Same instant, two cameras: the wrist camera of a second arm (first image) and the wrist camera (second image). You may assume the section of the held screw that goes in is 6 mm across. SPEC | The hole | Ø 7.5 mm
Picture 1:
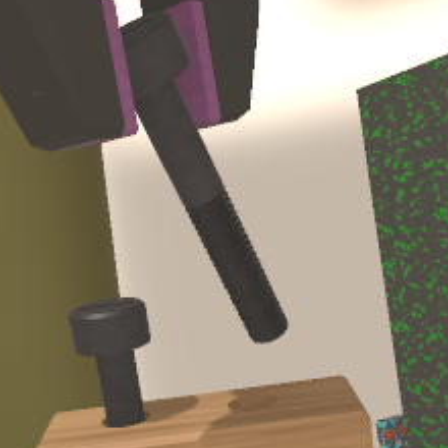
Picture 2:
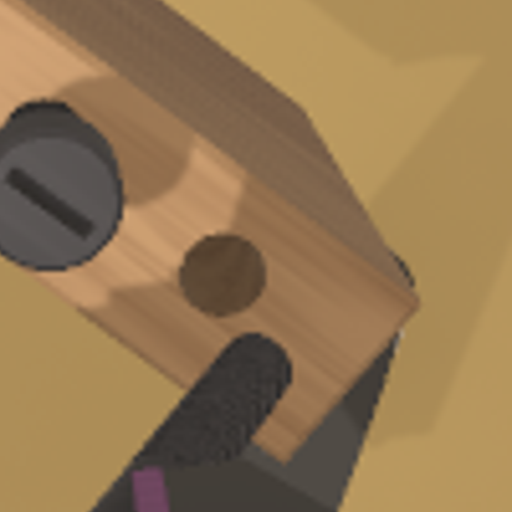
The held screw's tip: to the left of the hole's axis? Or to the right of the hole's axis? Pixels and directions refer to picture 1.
Right

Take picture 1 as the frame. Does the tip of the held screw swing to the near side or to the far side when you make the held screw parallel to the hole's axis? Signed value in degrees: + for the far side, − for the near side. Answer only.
-19

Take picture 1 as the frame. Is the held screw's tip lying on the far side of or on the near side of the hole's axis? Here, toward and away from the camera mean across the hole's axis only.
Near side

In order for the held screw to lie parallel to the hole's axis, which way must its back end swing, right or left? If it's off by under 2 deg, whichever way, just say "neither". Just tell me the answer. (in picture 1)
Right

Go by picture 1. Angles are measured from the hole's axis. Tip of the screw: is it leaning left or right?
Right.
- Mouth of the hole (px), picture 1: (252, 402)
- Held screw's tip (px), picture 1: (269, 331)
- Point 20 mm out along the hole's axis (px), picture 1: (235, 270)
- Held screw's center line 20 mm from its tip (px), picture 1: (212, 213)
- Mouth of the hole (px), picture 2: (222, 275)
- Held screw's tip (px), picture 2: (257, 365)
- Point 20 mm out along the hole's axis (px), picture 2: (252, 362)
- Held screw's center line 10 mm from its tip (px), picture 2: (217, 417)
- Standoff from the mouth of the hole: 11 mm
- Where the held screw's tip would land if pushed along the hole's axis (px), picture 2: (241, 317)
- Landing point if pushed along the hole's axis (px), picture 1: (278, 403)
